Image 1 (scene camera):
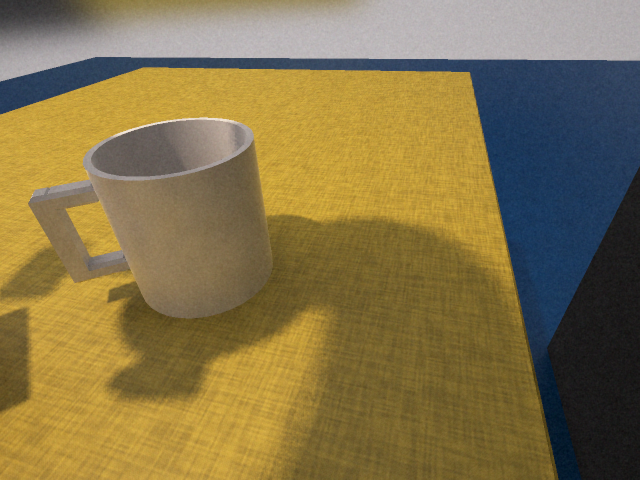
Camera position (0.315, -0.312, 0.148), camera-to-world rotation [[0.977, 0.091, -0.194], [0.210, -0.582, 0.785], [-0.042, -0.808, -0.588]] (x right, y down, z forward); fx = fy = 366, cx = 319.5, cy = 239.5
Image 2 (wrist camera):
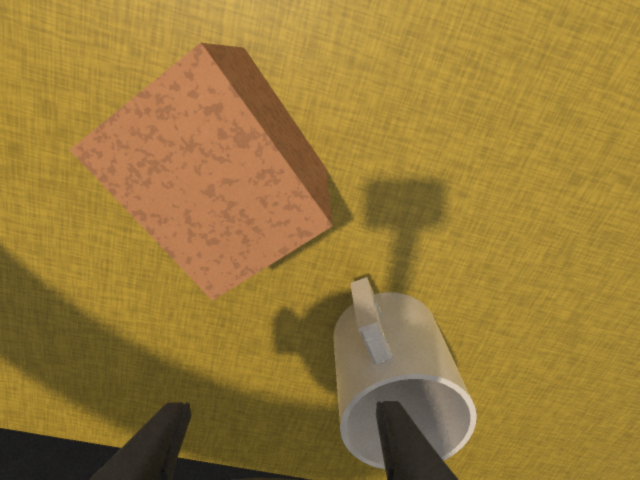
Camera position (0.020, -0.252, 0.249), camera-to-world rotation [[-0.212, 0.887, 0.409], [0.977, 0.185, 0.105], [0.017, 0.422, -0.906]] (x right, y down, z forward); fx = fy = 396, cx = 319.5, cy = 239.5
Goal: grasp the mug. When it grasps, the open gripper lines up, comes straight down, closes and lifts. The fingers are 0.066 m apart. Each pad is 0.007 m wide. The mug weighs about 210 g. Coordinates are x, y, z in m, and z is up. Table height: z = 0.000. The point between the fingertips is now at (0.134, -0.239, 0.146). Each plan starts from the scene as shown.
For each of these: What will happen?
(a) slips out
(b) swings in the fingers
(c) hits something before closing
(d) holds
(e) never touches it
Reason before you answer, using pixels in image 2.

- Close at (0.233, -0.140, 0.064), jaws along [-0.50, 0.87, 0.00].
Open fingertips: (363, 446) and (459, 424)
Their height above the table: 0.064 m
Way in: clear.
The fingers overlap it by 0.019 m from their tips.
They meet a corner or a slope.
That's too steep for friction to hold.
Answer: a

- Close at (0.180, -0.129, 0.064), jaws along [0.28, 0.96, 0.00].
Open fingertips: (409, 360) and (495, 397)
Their height above the table: 0.064 m
Way in: a finger hits the mug at (417, 378).
Answer: c

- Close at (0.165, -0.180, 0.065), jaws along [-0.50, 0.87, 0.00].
Open fingertips: (329, 363) and (437, 335)
Their height above the table: 0.065 m
Way in: clear.
The fingers overlap it by 0.006 m from their tips.
Width at the pads: 0.027 m
Once gripped, the pads press on it head-on.
Weight: about 210 g
Center of mass: (390, 361), 0.039 m horizontally from the middle of where it's gripped
The pads can hold that.
Answer: d

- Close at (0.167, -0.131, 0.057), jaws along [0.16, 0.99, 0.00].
Open fingertips: (407, 340) and (499, 369)
Their height above the table: 0.057 m
Way in: a finger hits the mug at (412, 374).
Answer: c

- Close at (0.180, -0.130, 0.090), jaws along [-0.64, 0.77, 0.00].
Open fingertips: (412, 434) and (525, 393)
Their height above the table: 0.090 m
Way in: clear.
Between the pads: nothing. They close 0.007 m short of it.
Answer: e

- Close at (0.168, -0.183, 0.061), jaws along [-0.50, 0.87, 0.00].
Open fingertips: (322, 362) and (429, 334)
Their height above the table: 0.061 m
Way in: clear.
The fingers overlap it by 0.010 m from their tips.
Width at the pads: 0.022 m
Once gripped, the pads press on it head-on.
Weight: about 210 g
Center of mass: (390, 361), 0.038 m horizontally from the middle of where it's gripped
The pads can hold that.
Answer: d

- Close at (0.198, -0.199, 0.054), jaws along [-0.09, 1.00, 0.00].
Open fingertips: (286, 368) and (387, 376)
Their height above the table: 0.054 m
Way in: clear.
The fingers overlap it by 0.029 m from their tips.
Width at the pads: 0.006 m
Once gripped, the pads press on it head-on.
Weight: about 210 g
Center of mass: (390, 361), 0.035 m horizontally from the middle of where it's gripped
The pads can hold that.
Answer: d

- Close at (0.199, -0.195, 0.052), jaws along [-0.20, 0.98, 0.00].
Open fingertips: (292, 372) and (393, 372)
Their height above the table: 0.052 m
Way in: clear.
The fingers overlap it by 0.031 m from their tips.
Width at the pads: 0.008 m
Once gripped, the pads press on it head-on.
Weight: about 210 g
Center of mass: (390, 361), 0.035 m horizontally from the middle of where it's gripped
The pads can hold that.
Answer: d
